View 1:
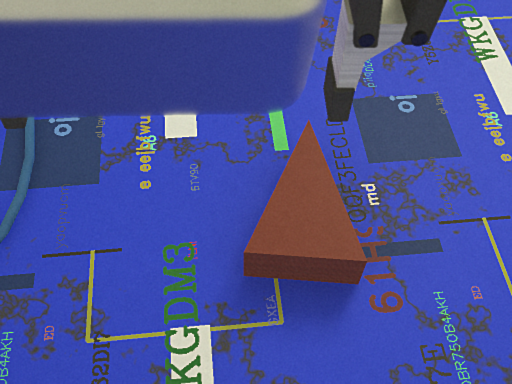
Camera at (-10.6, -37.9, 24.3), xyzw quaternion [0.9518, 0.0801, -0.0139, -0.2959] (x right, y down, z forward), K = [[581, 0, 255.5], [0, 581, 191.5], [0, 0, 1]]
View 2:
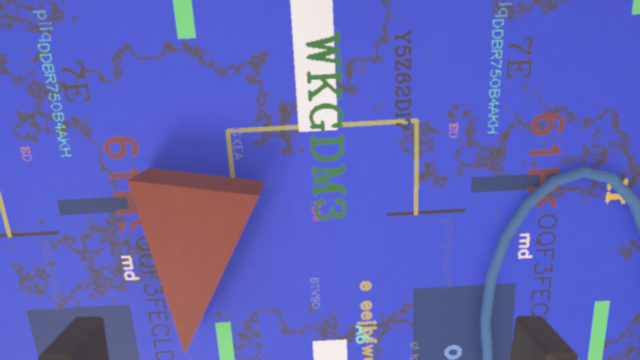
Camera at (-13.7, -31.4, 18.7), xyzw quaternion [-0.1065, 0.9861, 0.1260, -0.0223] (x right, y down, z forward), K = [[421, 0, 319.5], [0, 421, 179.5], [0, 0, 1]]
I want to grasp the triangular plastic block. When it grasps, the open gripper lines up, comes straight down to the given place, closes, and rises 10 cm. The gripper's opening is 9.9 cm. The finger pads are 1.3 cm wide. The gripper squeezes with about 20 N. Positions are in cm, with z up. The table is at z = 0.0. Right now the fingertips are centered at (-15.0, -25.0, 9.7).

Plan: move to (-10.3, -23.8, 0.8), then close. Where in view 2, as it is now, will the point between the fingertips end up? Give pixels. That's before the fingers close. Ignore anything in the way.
(203, 223)

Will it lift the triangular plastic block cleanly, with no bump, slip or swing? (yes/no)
yes
